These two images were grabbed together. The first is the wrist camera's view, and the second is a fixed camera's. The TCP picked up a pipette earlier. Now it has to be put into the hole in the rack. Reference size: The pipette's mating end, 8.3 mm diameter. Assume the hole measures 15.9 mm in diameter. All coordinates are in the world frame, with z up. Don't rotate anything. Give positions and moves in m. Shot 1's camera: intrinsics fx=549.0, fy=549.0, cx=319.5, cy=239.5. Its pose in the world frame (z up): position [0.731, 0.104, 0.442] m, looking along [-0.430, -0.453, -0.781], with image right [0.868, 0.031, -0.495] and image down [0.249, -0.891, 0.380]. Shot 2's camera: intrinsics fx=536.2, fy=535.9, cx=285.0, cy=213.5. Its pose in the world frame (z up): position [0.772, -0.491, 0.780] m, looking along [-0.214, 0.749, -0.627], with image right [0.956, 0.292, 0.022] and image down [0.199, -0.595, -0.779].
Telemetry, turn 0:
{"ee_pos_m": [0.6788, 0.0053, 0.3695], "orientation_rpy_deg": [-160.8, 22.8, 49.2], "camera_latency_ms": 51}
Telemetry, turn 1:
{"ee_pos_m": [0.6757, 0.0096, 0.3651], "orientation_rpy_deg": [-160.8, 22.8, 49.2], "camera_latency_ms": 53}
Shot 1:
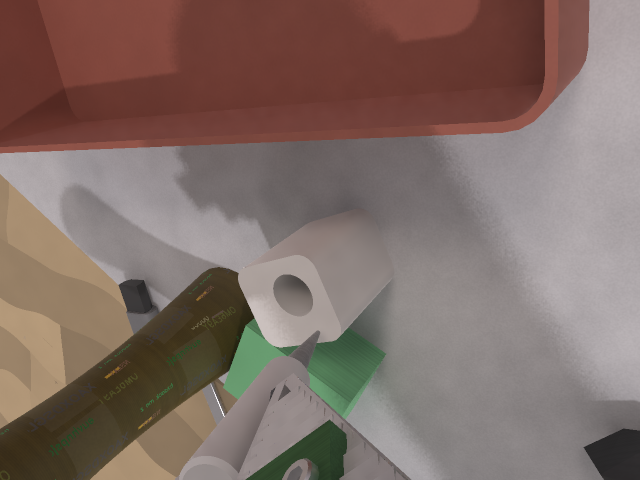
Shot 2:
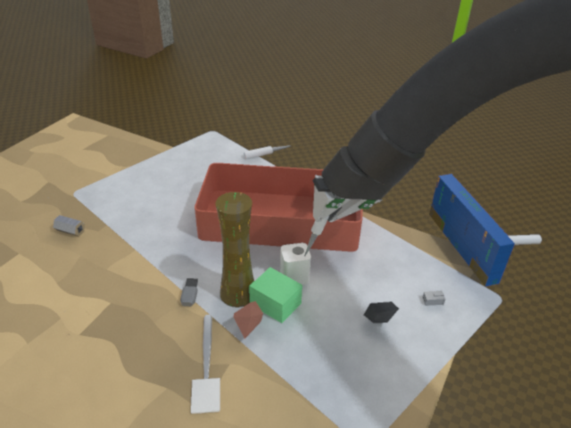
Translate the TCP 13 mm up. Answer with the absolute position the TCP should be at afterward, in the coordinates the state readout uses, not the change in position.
[0.6757, 0.0096, 0.3781]
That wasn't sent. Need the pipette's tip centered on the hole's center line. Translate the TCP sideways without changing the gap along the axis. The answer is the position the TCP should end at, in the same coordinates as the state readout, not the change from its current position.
[0.6643, 0.0190, 0.3651]
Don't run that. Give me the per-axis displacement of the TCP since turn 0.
[-0.0031, 0.0043, -0.0044]
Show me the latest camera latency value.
53 ms
